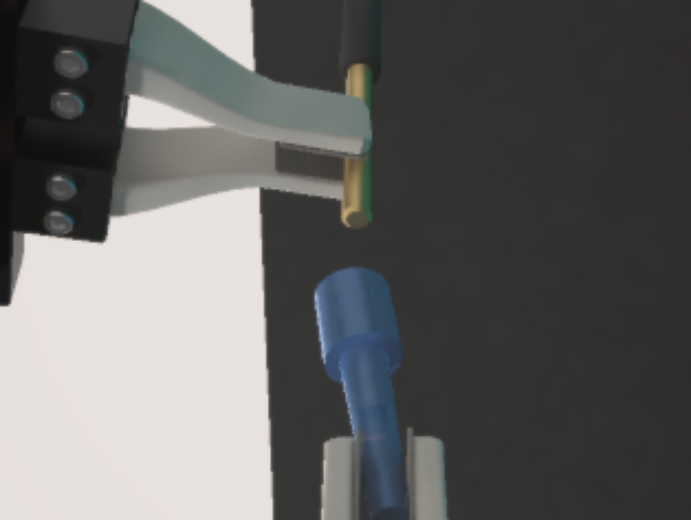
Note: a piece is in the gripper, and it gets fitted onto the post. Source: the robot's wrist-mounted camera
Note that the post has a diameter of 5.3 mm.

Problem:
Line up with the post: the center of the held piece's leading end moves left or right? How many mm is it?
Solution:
0.6 mm right
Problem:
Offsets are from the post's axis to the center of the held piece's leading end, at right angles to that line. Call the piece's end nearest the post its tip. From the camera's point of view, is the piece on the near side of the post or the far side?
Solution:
The far side.
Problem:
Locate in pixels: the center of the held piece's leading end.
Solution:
(351, 293)
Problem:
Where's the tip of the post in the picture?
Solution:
(356, 219)
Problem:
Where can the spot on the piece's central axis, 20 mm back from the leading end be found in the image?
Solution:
(367, 385)
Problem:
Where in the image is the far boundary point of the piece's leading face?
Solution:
(351, 319)
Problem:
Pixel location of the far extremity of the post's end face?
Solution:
(356, 228)
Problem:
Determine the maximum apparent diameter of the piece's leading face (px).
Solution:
74
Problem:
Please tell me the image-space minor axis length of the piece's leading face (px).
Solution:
52
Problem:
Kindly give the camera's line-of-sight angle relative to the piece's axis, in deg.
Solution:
45.2
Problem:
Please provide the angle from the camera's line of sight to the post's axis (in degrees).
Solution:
41.0
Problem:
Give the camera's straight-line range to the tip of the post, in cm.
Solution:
17.7 cm
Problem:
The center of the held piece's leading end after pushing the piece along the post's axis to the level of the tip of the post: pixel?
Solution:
(353, 238)
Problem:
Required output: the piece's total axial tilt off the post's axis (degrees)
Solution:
8.1
